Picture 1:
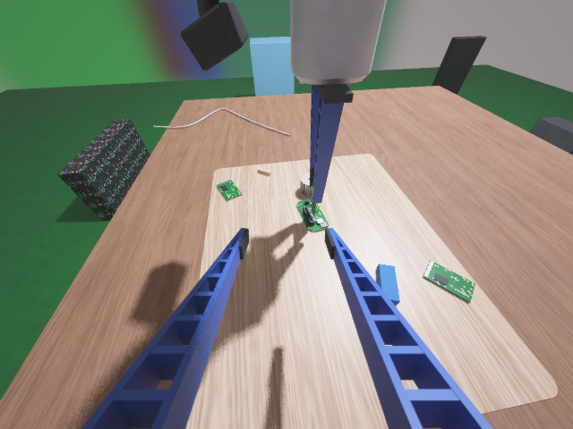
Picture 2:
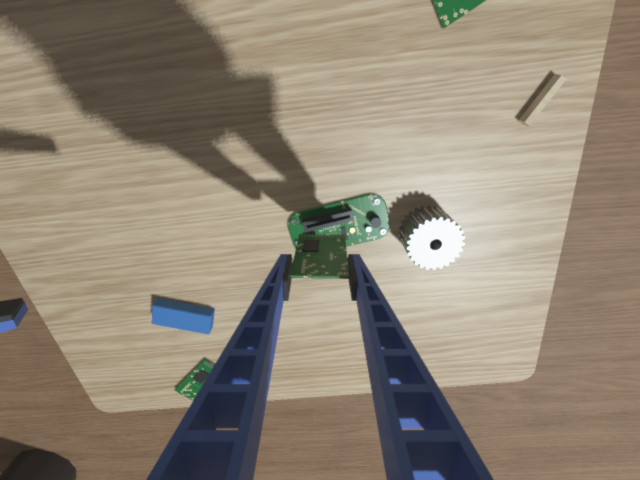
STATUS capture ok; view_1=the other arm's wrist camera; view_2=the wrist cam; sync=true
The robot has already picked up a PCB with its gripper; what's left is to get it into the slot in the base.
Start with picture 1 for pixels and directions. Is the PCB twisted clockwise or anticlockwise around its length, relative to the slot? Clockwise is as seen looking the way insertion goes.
Clockwise

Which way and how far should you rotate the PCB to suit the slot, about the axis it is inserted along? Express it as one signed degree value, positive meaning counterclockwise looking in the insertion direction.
+14.8°

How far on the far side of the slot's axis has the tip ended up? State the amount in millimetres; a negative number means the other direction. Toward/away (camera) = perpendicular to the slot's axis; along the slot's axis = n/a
-3

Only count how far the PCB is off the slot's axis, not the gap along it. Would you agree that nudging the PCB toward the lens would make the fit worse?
Yes
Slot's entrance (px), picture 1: (308, 214)
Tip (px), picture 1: (312, 210)
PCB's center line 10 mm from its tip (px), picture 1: (313, 205)
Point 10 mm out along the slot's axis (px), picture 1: (309, 209)
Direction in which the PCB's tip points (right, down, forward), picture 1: [0.01, 0.66, 0.75]
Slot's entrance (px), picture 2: (328, 221)
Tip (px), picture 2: (322, 235)
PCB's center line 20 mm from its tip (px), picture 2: (321, 250)
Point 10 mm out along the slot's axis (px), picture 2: (328, 227)
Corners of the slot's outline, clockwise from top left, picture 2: (306, 225), (349, 214), (350, 218), (307, 228)
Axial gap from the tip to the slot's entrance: 12 mm
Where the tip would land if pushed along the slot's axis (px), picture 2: (322, 228)
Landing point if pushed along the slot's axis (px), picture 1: (312, 216)
